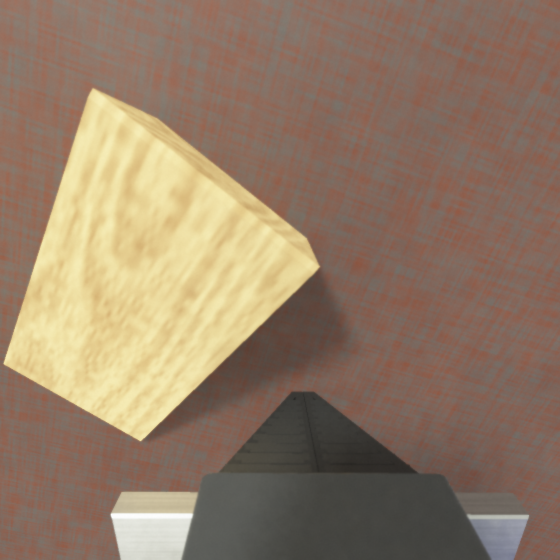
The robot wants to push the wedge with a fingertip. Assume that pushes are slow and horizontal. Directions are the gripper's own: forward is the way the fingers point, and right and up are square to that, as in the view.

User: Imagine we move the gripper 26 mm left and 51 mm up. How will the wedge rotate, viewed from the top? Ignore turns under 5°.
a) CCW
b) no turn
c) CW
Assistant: a

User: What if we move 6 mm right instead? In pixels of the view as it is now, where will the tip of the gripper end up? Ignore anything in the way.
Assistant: [317, 398]
